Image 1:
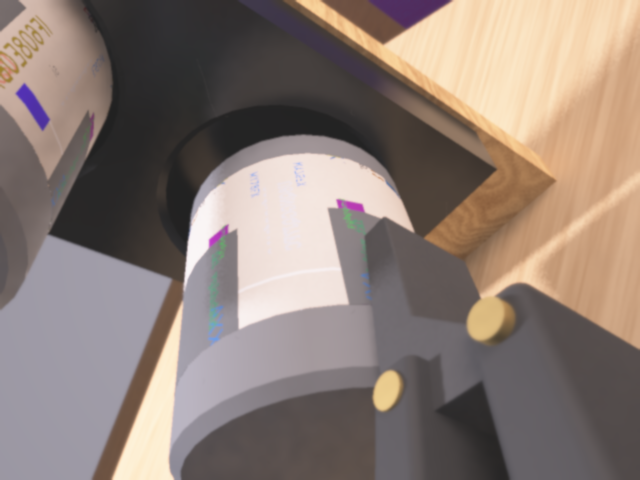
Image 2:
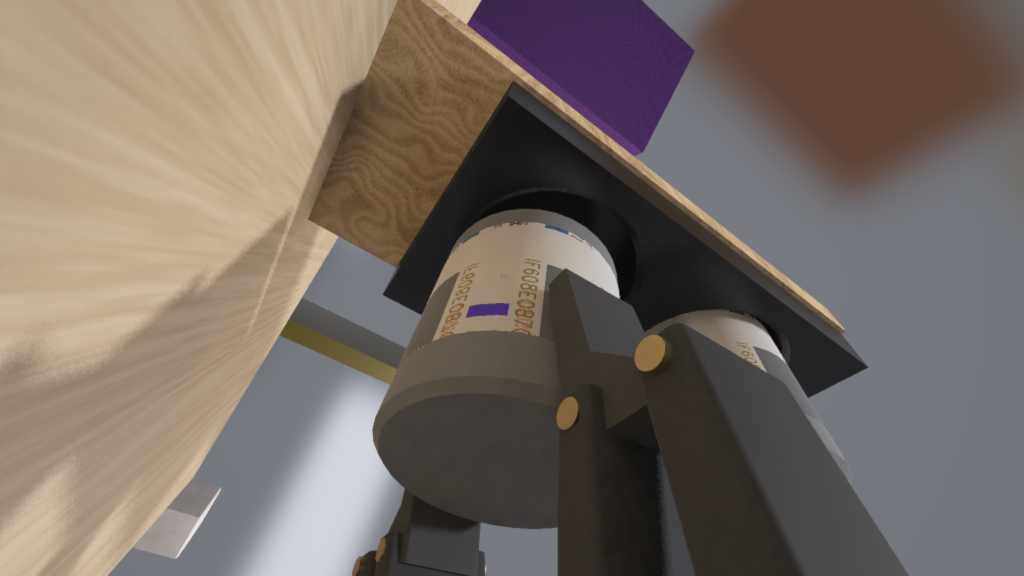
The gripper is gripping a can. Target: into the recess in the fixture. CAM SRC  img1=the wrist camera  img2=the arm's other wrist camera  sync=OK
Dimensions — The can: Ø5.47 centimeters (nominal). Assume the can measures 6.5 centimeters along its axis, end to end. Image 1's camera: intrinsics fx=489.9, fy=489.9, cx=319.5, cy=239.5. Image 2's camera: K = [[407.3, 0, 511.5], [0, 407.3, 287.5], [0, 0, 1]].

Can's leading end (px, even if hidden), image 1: (297, 221)
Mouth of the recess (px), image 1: (277, 211)
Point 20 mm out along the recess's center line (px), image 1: (278, 264)
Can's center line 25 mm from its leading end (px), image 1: (307, 292)
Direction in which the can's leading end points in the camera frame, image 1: [-0.13, -0.68, 0.73]
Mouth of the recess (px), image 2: (546, 276)
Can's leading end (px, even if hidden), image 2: (530, 282)
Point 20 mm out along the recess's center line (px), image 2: (546, 316)
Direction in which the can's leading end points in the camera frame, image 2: [0.13, -0.61, 0.78]
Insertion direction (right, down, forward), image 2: [0.07, -0.61, 0.79]
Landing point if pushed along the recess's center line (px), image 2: (530, 275)
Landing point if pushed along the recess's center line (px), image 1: (296, 212)

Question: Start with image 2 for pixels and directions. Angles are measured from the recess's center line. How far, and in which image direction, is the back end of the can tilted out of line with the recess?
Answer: 4° to the left

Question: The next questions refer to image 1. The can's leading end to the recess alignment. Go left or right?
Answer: Left

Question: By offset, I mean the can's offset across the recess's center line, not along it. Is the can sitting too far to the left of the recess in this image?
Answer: No
